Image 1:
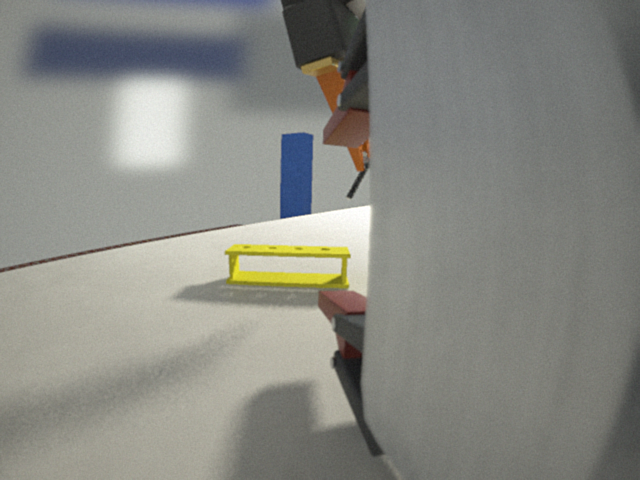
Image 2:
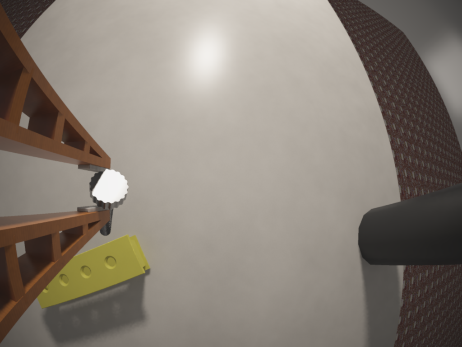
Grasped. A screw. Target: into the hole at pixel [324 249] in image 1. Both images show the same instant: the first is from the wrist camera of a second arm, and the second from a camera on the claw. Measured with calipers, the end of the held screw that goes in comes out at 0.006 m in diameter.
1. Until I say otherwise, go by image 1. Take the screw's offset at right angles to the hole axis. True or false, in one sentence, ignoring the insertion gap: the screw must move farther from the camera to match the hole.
False, it must not move farther from the camera.
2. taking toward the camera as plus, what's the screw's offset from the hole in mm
-15.4 mm
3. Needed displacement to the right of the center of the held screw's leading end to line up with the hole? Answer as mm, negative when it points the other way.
-18.0
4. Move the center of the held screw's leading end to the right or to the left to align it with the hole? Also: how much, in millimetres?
18.0 mm left
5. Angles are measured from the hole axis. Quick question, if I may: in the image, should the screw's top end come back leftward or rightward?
It should come back 27° leftward.
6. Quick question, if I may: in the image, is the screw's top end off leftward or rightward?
It is off 27° rightward.
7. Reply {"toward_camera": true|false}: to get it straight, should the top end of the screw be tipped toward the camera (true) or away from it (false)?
{"toward_camera": true}
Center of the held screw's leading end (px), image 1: (348, 199)
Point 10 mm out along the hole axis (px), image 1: (325, 237)
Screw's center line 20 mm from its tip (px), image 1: (359, 178)
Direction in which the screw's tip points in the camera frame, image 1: [-0.49, 0.87, -0.06]
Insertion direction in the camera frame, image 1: [-0.02, 0.98, 0.18]
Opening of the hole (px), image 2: (110, 262)
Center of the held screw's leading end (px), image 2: (105, 230)
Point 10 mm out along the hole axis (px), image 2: (105, 263)
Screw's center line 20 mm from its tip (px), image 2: (106, 211)
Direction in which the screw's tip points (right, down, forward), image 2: [-0.50, 0.62, 0.61]
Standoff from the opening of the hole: 39.9 mm
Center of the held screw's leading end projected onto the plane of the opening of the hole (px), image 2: (125, 233)
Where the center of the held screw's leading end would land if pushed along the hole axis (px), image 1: (346, 246)
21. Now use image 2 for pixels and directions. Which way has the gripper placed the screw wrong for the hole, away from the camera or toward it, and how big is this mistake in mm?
Toward the camera, 15.0 mm.
